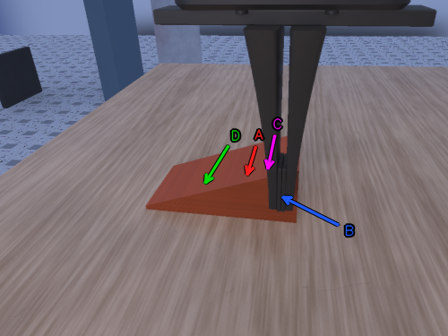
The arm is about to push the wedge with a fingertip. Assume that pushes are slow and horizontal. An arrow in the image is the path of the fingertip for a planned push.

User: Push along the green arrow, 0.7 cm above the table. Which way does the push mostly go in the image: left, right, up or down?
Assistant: down

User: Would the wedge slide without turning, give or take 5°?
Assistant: No.
